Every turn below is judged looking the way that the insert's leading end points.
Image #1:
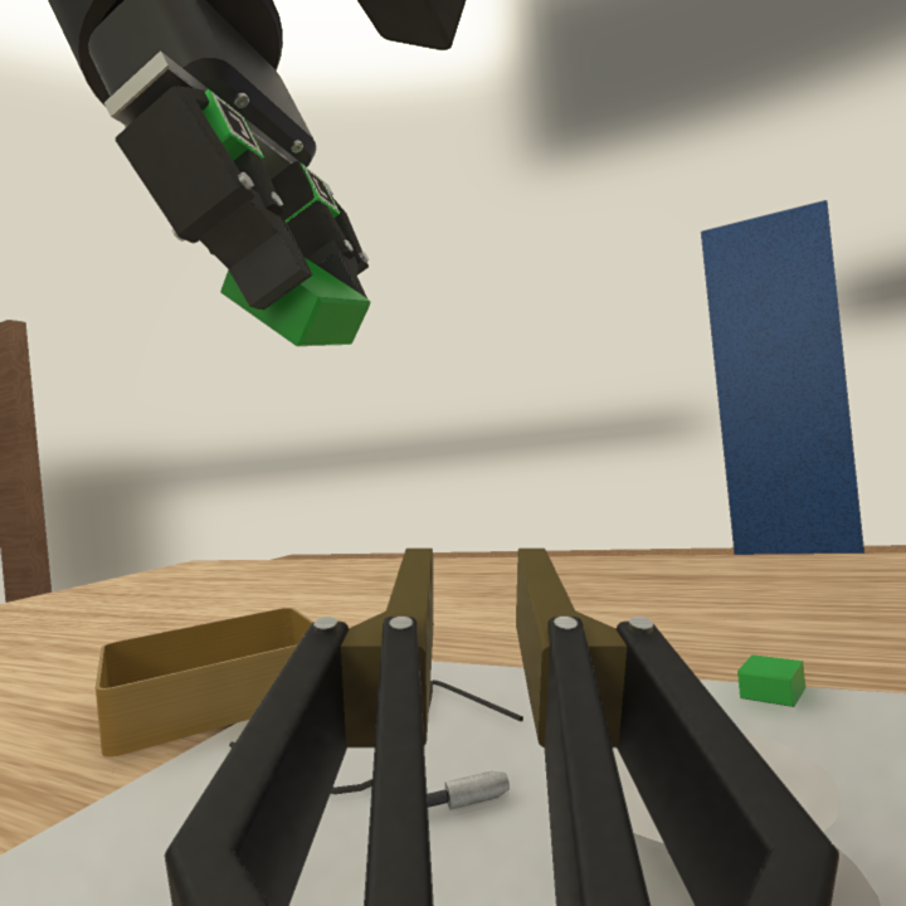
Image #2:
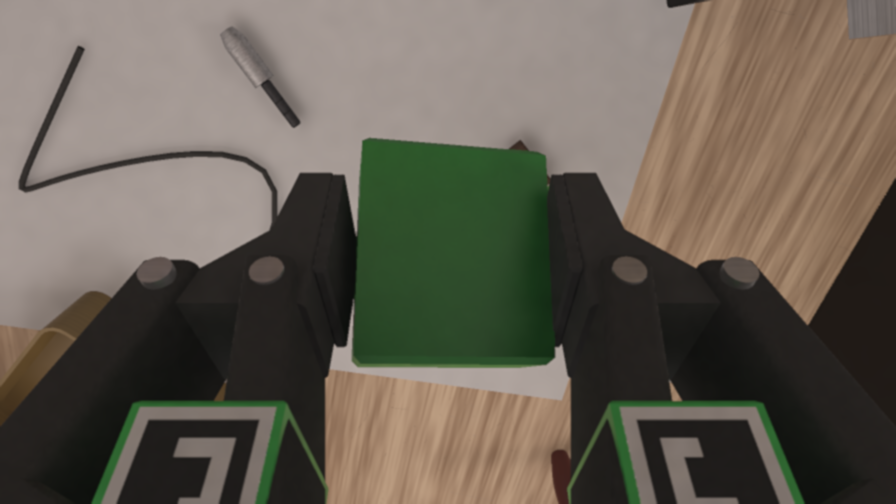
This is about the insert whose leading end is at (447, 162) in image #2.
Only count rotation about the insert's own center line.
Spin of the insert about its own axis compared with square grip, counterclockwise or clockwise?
clockwise
